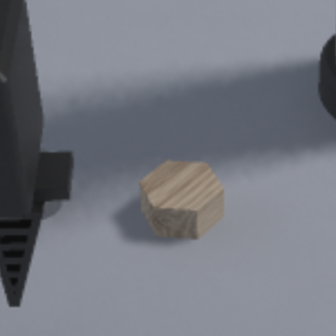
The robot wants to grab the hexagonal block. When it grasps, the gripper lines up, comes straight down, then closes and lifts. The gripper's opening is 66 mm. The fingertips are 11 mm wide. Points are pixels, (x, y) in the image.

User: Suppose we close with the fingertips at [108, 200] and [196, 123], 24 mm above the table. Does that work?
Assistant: No.
